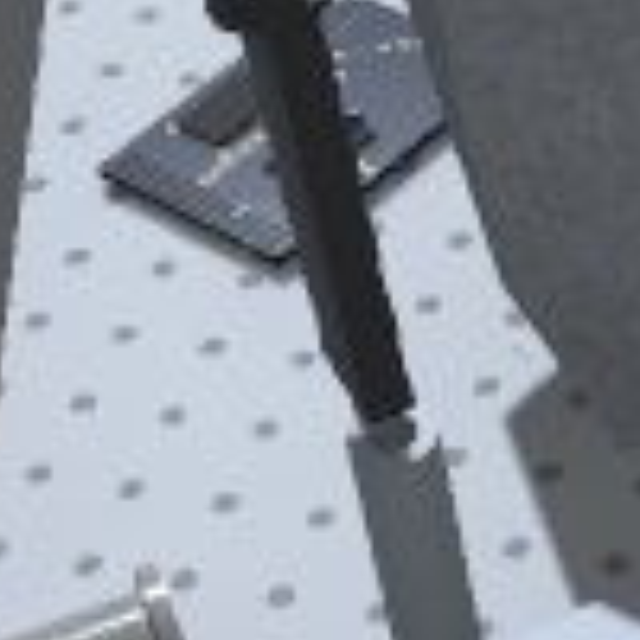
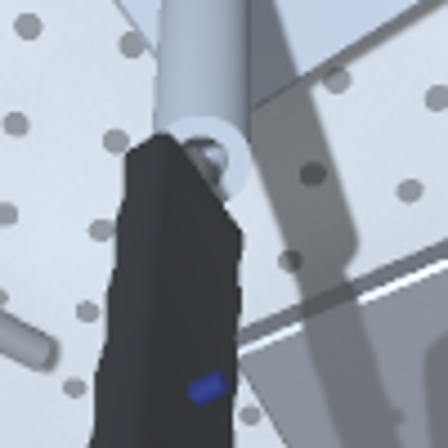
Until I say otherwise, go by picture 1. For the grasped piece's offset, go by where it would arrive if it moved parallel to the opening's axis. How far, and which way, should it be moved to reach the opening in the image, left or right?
0.8 mm right
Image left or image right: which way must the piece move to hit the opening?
Image right
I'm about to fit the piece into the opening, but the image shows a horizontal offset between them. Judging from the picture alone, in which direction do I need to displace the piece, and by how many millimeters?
Right, 0.8 mm.
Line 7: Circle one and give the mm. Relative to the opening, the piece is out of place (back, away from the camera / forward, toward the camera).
Back, away from the camera, 0.7 mm
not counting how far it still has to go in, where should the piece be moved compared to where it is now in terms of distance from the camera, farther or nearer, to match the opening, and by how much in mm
nearer, 0.7 mm
